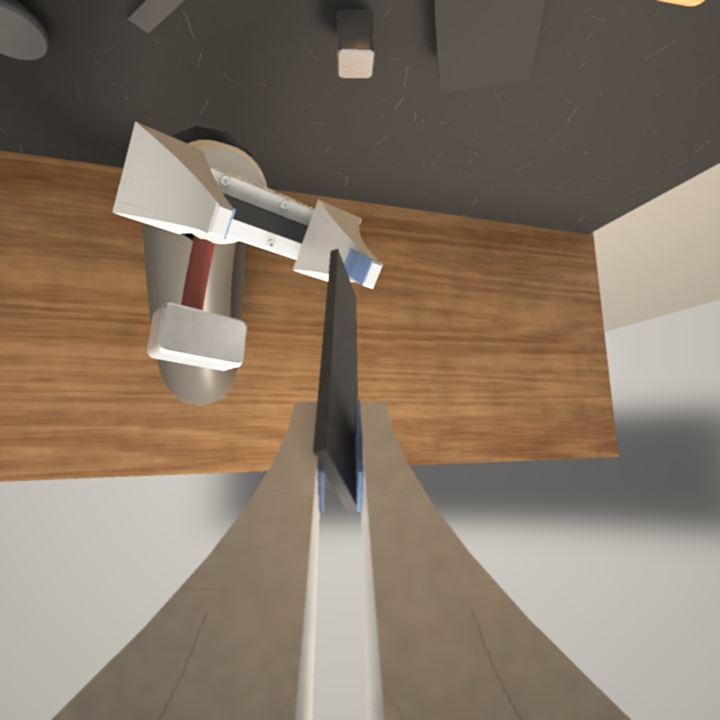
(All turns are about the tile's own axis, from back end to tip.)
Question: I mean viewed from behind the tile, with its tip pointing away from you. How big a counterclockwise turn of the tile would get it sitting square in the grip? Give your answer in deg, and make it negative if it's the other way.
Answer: -19.6
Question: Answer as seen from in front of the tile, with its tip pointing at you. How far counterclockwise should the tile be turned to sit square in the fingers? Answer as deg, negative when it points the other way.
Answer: 19.6
